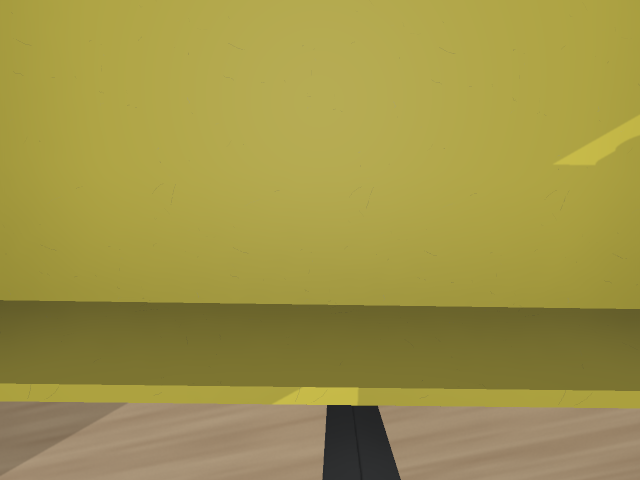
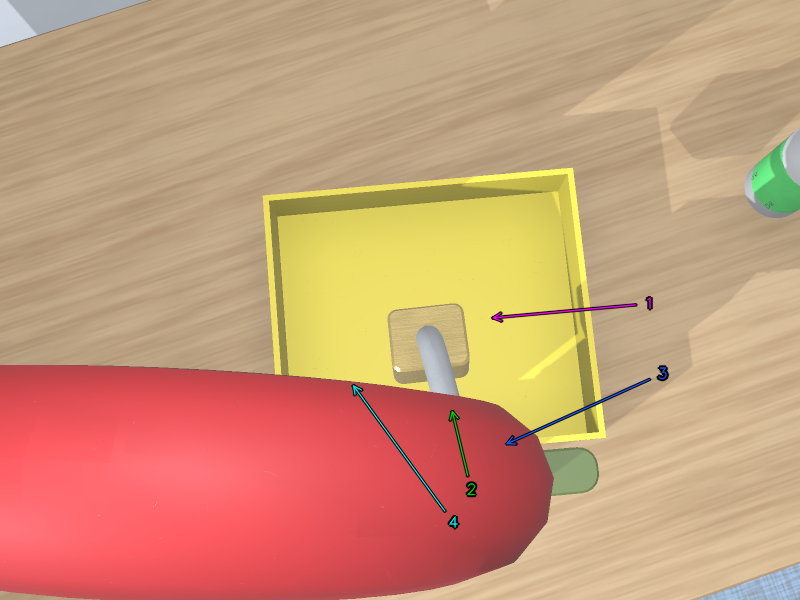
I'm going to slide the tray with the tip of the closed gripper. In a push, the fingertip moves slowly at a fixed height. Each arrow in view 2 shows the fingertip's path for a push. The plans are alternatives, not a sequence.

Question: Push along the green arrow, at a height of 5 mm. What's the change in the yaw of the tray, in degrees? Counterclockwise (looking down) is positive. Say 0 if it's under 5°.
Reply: 0

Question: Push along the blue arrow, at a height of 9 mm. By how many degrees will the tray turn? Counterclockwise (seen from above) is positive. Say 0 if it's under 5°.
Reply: -25

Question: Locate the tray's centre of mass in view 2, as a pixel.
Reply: [429, 320]

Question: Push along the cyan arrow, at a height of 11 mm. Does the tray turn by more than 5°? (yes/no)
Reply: yes
